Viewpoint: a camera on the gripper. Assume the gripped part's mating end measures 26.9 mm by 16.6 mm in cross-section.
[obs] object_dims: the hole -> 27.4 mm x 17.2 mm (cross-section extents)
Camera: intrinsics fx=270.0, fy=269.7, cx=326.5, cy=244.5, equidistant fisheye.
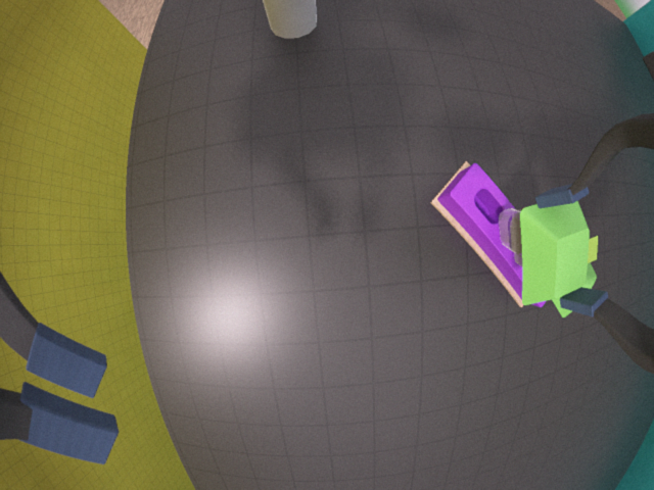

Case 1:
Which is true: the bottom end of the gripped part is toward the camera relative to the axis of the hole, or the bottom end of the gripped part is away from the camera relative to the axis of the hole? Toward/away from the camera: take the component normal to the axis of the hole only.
Away
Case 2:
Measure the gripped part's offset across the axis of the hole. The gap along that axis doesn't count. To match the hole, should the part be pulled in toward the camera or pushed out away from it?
Pulled in
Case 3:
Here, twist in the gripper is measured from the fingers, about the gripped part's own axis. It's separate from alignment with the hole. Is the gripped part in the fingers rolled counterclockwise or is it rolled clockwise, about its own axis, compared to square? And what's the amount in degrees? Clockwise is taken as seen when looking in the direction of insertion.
Clockwise, 7°
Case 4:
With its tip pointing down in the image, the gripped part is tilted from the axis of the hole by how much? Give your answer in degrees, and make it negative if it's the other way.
-16
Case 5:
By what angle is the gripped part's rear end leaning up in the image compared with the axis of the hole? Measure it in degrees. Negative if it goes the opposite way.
-16
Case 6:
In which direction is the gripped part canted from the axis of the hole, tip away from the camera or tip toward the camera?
Away
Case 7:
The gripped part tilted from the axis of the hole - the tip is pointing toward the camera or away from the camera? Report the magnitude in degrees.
Away, 8°
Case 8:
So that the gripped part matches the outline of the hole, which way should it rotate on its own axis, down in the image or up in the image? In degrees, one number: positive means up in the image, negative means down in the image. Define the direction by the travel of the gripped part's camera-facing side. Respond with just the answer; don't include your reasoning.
-30
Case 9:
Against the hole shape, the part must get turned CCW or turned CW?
CCW
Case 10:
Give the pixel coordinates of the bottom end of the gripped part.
(508, 227)
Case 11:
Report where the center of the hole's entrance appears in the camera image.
(490, 206)
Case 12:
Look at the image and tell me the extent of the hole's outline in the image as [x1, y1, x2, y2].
[475, 188, 504, 224]
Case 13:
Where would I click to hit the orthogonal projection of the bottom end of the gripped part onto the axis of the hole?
(497, 204)
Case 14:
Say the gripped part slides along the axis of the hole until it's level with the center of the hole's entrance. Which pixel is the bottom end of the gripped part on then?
(501, 227)
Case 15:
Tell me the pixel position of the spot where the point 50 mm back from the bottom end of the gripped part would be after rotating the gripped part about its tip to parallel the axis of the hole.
(557, 223)
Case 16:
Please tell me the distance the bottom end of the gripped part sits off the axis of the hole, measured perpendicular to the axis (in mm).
18.0 mm
